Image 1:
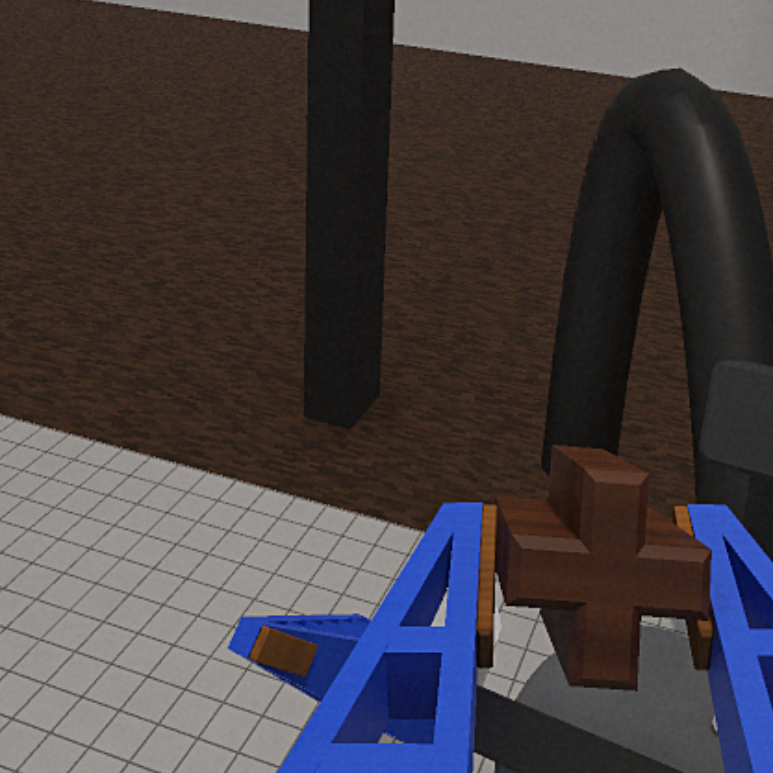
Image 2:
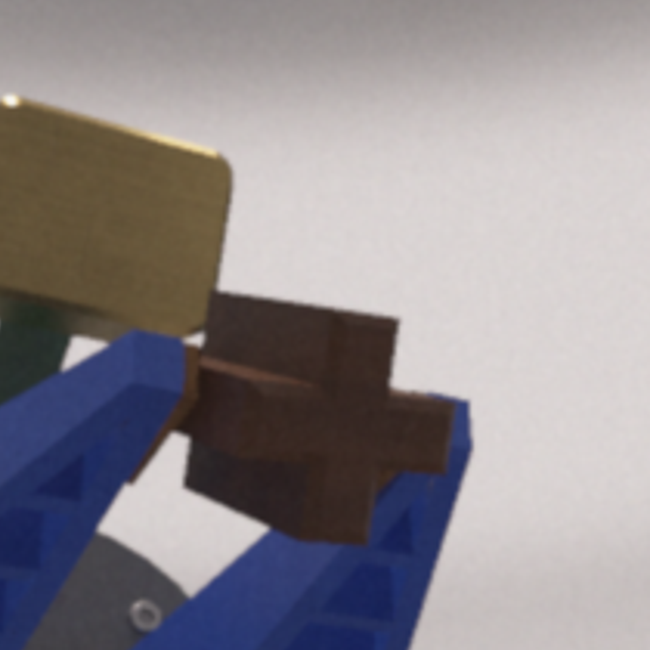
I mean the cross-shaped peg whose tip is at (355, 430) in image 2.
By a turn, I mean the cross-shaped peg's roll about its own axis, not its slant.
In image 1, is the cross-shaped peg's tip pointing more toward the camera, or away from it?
away
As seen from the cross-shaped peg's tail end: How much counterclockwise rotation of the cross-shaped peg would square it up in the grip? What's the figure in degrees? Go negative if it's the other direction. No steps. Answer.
5
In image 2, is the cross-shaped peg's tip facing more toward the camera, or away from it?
toward
